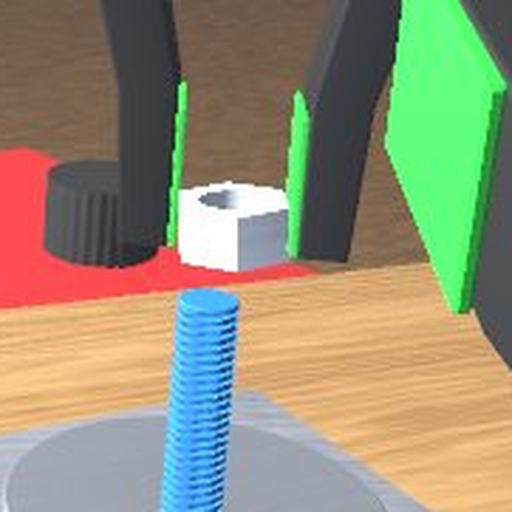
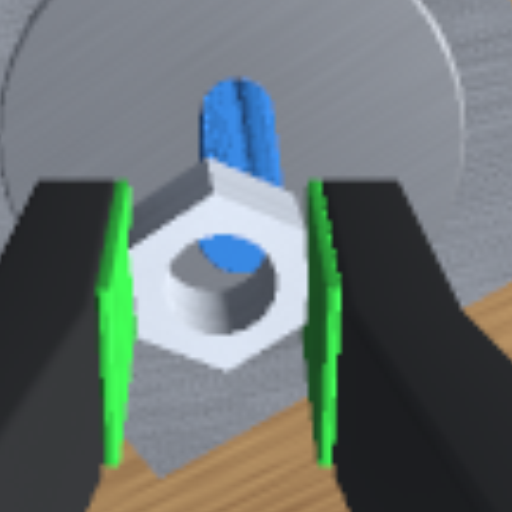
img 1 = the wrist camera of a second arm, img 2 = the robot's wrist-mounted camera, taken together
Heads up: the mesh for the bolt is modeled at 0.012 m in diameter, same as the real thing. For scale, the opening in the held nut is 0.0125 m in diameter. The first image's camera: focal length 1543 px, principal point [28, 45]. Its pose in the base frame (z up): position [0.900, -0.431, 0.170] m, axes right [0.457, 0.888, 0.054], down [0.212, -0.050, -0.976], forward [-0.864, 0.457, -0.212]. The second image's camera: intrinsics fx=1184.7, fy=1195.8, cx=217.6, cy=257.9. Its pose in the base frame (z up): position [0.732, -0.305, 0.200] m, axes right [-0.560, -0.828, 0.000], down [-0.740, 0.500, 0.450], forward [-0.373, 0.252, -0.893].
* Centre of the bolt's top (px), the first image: [208, 299]
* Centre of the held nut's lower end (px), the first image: [232, 253]
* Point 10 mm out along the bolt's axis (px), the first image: [213, 248]
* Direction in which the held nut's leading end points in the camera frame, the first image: [0.03, 0.98, 0.19]
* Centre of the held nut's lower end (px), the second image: [213, 244]
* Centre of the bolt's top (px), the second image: [241, 234]
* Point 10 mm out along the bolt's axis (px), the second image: [243, 270]
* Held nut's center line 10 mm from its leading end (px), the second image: [220, 285]
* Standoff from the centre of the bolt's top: 10.8 mm
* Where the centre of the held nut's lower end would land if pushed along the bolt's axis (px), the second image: [213, 206]
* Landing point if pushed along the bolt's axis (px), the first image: [228, 308]
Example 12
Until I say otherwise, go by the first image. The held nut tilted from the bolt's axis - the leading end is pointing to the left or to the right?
Right
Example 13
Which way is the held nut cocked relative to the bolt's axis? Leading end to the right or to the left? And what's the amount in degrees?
Right, 5°
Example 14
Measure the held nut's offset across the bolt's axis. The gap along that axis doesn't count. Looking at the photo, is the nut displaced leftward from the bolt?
No
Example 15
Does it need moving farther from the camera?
Yes.
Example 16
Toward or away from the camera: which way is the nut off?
Toward the camera
